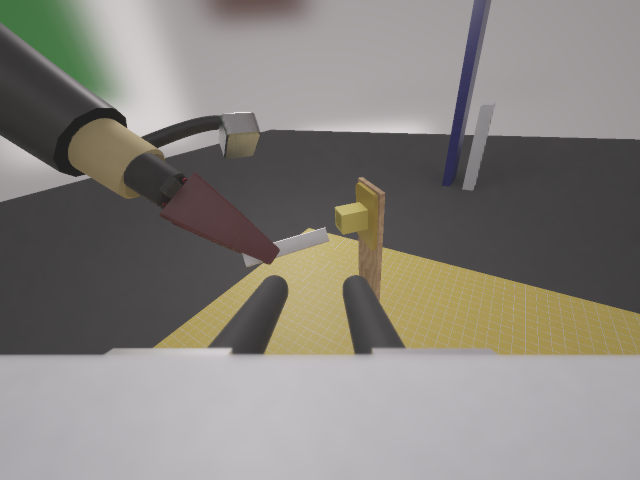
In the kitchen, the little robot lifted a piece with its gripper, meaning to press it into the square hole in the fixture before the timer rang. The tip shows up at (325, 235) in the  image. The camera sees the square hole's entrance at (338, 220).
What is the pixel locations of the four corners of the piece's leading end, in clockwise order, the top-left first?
(321, 229), (325, 227), (329, 241), (325, 242)
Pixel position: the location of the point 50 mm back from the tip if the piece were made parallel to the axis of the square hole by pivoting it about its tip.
(280, 245)
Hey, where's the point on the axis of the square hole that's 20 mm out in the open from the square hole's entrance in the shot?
(321, 224)
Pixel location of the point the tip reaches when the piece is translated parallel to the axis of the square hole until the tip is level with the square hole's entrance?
(339, 231)
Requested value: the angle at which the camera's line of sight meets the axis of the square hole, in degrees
74°
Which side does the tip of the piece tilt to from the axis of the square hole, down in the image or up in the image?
Up
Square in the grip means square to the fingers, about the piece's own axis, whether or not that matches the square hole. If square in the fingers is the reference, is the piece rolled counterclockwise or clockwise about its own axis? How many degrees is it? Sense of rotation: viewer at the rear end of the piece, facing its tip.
Can't tell exactly from this view: somewhere between 22° clockwise and 10° counterclockwise. I'd look again from closer, or from another side.
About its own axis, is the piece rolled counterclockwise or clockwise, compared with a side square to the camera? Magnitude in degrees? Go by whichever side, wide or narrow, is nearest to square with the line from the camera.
Unclear from this view: probably between 14° clockwise and 19° counterclockwise. A closer look or another angle would help.
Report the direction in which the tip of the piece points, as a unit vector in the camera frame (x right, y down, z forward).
[0.91, -0.28, 0.31]
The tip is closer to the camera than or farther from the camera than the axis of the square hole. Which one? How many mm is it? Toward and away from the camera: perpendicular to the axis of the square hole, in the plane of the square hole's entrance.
Unclear from this view: somewhere between 2.0 mm closer and 14.0 mm farther. A closer look or another angle would help.
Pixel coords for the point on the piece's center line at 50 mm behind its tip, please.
(281, 248)
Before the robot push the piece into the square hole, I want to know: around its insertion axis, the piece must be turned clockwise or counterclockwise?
Clockwise
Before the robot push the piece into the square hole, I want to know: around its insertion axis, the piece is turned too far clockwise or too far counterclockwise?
Too far counterclockwise
